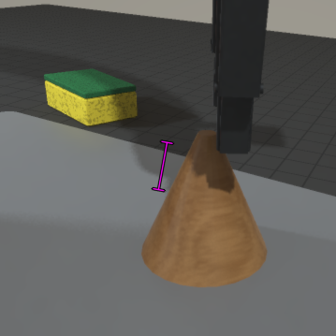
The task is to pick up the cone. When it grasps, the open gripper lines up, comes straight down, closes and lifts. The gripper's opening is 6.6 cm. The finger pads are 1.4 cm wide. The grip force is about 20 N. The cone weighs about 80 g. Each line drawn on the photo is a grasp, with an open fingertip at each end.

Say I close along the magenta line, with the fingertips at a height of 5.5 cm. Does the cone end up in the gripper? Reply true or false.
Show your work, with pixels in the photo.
Open fingertips: [167, 142] and [158, 189]
Way in: clear.
Between the pads: nothing. They close 0.4 cm to the side of it.
Answer: false
